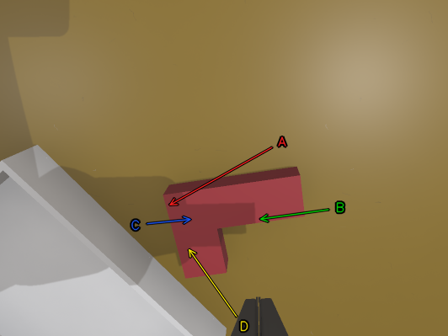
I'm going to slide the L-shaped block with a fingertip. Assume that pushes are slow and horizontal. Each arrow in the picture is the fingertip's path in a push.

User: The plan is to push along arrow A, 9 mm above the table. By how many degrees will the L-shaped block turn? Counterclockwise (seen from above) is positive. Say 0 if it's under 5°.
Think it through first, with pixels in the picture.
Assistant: The push goes from (271, 147) to (170, 204).
In the picture, it goes mostly left.
The center of mass is at (225, 214).
The push's line passes above the center of mass.
Pushing left, above the center of mass, turns it counterclockwise.
Answer: 12
